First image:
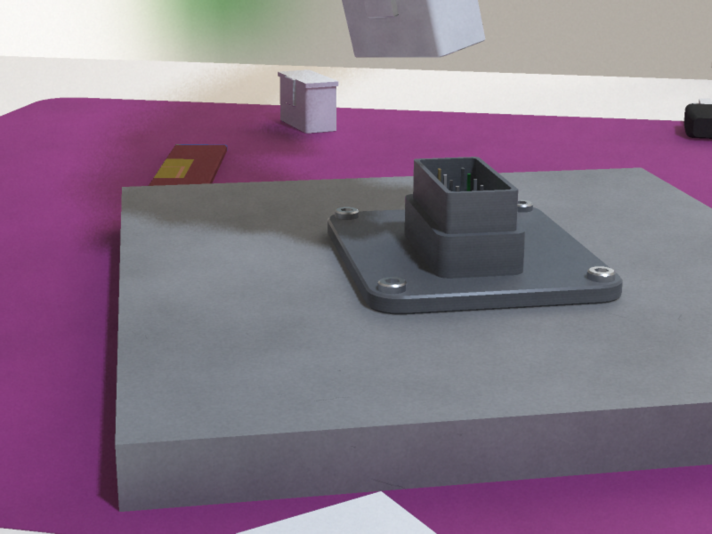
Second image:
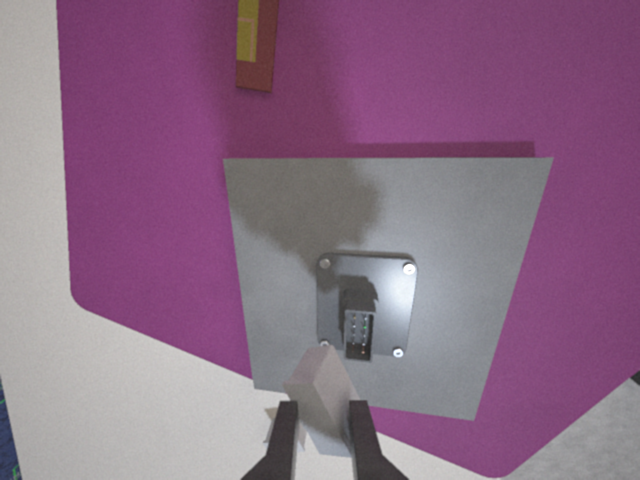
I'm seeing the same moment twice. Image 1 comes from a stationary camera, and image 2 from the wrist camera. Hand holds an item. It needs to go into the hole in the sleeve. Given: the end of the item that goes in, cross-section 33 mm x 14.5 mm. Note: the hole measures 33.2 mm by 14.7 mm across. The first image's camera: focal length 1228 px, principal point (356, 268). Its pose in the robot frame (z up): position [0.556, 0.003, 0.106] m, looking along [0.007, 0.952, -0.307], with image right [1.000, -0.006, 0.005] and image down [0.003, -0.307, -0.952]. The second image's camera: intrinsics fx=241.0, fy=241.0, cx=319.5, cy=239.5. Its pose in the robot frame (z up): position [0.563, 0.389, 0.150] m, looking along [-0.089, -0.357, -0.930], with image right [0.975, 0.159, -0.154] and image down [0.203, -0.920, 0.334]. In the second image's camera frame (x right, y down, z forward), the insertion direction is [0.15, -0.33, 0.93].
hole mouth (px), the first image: (463, 173)
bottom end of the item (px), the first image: (418, 49)
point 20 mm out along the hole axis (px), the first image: (466, 91)
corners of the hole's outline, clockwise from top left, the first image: (418, 159), (475, 157), (513, 189), (450, 191)
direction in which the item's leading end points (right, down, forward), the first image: [0.22, 0.92, 0.32]
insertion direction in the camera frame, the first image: [0.00, 0.95, 0.31]
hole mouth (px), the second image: (359, 337)
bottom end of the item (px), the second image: (334, 376)
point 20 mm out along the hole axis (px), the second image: (359, 366)
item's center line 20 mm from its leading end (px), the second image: (318, 416)
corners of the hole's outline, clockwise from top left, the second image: (347, 311), (374, 314), (370, 361), (345, 358)
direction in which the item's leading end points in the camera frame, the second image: [0.38, -0.30, 0.88]
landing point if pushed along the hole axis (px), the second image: (339, 331)
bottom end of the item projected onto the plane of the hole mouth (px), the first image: (415, 173)

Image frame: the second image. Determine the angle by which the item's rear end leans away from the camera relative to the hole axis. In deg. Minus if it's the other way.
-1

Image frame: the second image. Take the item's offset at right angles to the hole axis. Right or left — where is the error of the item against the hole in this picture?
Left

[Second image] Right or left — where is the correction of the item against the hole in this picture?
Right

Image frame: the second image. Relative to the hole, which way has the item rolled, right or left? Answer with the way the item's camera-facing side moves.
left

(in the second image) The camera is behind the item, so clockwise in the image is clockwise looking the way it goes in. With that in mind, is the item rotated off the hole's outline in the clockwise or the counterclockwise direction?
It's rotated off in the counterclockwise direction.

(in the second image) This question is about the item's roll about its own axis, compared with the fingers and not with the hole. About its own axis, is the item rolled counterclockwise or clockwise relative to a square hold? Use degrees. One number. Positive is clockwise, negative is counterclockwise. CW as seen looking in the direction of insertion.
-27

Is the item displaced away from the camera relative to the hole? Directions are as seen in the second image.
No

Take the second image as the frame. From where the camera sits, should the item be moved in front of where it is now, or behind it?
behind

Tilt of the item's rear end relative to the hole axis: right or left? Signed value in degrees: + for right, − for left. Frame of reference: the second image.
-13

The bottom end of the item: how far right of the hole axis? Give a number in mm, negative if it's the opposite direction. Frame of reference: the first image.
-11.5

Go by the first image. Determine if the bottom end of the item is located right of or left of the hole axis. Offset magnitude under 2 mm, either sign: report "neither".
left

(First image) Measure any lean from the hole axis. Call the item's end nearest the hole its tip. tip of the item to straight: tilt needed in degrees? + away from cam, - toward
-3°

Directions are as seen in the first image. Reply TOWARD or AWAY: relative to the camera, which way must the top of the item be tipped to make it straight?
AWAY
